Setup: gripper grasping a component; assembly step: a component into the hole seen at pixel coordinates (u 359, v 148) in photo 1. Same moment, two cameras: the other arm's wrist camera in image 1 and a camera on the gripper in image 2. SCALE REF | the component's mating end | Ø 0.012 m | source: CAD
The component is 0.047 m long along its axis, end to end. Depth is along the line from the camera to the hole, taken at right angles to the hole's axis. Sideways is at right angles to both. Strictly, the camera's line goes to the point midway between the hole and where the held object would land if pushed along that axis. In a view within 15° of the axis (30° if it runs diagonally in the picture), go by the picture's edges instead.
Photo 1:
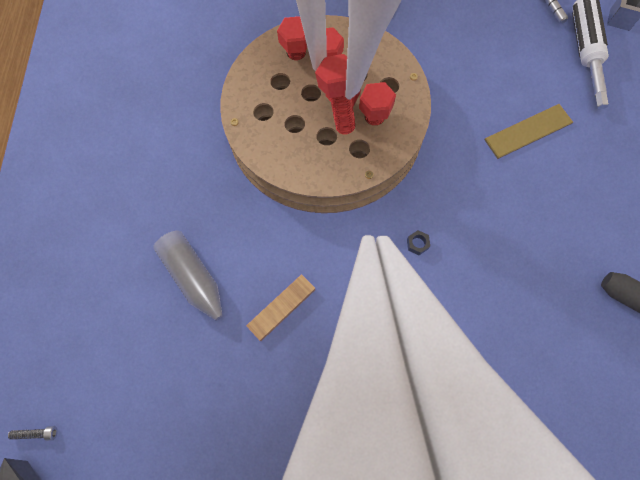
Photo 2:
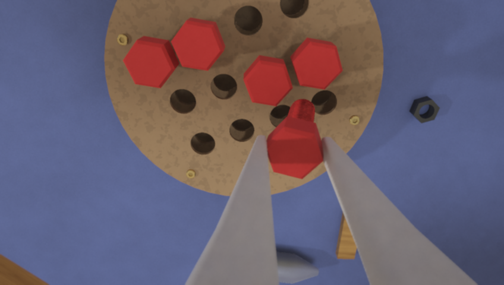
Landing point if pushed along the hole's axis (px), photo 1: x=345, y=136
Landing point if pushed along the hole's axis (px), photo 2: x=299, y=102

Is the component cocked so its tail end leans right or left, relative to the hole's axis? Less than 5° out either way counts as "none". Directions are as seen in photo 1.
Left

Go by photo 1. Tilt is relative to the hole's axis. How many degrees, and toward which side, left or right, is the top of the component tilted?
9 degrees, left
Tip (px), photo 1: x=345, y=127
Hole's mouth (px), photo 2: x=324, y=102
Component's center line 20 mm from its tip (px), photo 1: x=341, y=103

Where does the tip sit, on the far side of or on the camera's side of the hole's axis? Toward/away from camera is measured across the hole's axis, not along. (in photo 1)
Far side

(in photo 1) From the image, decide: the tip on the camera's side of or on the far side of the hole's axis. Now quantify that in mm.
7.6 mm to the far side
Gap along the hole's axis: 11.1 mm
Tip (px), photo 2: x=302, y=110
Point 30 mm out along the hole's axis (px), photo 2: x=337, y=125
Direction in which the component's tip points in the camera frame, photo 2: [0.20, -0.41, 0.89]

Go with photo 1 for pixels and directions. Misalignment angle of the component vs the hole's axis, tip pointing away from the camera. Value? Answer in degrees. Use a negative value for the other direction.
-8
